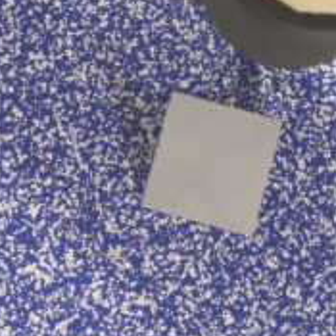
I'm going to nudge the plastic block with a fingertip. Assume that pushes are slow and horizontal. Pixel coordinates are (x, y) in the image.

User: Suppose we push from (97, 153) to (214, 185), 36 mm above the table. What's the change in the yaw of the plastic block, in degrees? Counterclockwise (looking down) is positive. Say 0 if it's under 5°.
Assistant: 28
